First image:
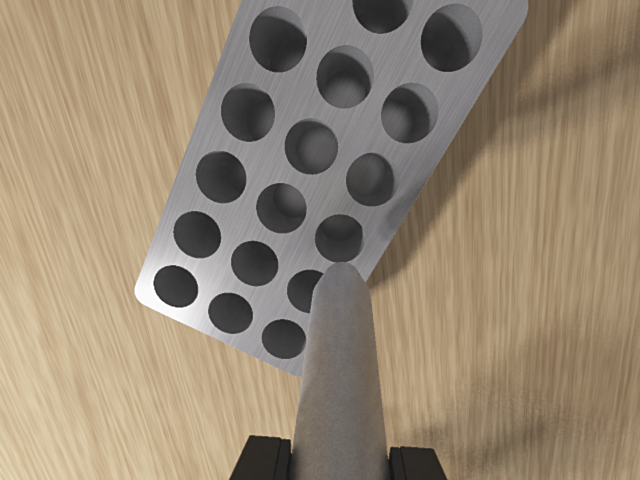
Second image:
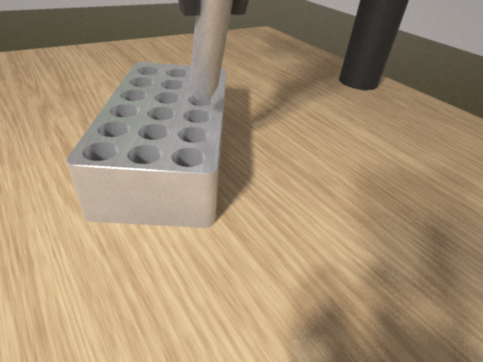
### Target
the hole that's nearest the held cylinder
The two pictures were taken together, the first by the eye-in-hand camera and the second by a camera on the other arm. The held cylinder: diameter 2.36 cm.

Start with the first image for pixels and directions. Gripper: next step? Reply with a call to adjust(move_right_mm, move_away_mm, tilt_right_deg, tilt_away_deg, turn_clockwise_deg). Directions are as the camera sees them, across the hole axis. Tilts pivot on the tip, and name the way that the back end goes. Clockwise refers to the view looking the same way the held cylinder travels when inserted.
adjust(-0.5, -10.4, 2, -16, 0)
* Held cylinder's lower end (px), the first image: [341, 275]
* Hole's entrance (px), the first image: [339, 239]
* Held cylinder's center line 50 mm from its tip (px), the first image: [340, 374]
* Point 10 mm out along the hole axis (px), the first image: [339, 244]
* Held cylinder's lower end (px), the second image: [202, 95]
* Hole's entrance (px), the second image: [197, 116]
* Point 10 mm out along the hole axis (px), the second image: [197, 106]
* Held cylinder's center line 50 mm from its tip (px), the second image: [209, 43]
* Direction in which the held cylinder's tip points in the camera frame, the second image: [-0.20, 0.57, 0.80]
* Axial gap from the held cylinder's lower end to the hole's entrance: 24.9 mm
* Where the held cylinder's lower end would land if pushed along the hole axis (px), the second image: [202, 121]
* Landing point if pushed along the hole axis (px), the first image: [341, 258]
